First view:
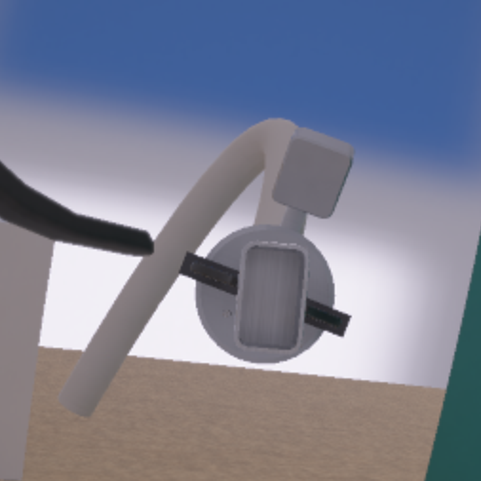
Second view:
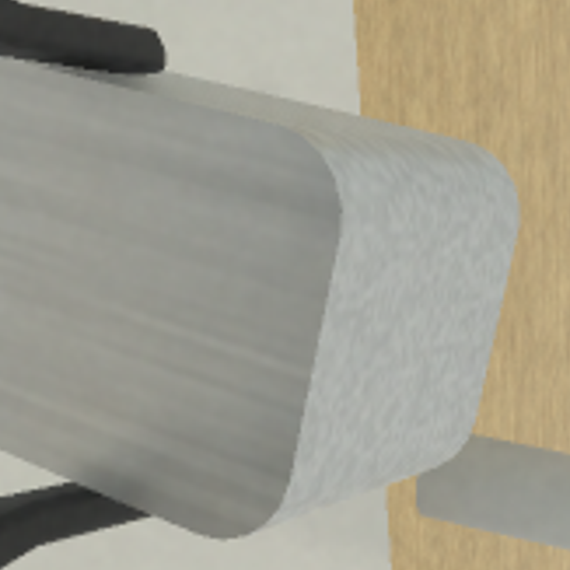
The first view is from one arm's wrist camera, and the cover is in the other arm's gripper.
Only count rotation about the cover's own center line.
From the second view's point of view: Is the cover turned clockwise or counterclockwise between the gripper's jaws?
Clockwise
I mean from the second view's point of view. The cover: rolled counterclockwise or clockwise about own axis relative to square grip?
Clockwise
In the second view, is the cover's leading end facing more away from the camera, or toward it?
Away
